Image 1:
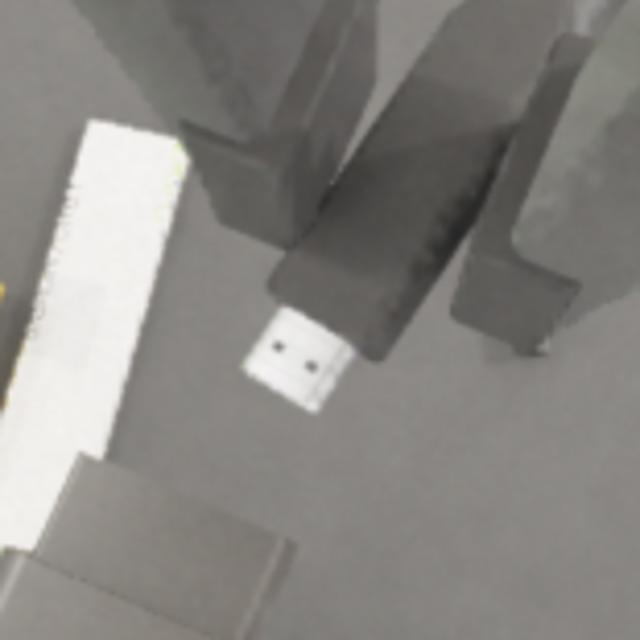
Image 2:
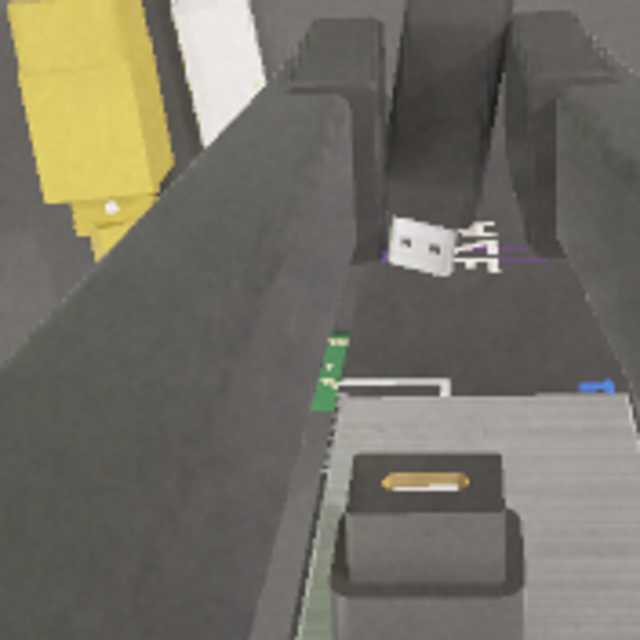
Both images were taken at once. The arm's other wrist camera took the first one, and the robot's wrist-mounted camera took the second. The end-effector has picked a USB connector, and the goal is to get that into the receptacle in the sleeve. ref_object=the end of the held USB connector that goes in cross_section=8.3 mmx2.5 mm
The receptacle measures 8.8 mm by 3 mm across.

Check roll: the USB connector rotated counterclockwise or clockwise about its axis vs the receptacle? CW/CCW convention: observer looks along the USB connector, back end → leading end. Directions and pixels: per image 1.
Clockwise
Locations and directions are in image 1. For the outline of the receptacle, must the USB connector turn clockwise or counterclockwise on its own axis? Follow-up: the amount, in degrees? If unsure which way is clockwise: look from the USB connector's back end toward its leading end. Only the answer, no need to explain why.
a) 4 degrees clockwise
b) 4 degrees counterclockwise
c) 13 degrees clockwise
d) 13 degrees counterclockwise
d
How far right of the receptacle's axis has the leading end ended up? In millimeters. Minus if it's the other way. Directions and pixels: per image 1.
2.8
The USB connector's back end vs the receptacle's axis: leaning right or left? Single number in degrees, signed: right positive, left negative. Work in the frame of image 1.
10
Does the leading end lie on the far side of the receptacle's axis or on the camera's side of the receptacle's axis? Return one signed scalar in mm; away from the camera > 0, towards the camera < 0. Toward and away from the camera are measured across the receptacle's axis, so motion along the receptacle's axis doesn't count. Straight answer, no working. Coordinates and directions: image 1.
26.0
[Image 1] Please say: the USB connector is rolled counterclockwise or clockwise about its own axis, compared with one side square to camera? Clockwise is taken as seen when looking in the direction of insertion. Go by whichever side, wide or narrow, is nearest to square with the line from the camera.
Clockwise
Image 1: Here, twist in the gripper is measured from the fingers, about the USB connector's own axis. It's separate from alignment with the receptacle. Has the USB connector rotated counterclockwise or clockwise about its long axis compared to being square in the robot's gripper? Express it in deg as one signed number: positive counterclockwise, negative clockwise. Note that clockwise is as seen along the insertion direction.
-16
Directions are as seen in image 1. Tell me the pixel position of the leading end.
(277, 391)
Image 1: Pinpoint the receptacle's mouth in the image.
(192, 498)
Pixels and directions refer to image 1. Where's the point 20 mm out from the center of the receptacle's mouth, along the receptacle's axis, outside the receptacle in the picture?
(303, 248)
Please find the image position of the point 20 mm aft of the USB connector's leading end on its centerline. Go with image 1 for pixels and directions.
(400, 209)
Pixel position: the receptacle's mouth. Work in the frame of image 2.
(426, 481)
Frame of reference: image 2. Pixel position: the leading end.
(419, 266)
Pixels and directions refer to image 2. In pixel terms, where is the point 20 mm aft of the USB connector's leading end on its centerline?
(443, 113)
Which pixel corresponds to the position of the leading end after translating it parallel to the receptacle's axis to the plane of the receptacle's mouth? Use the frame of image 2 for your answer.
(422, 354)
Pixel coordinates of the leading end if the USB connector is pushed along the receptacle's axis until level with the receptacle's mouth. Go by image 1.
(223, 515)
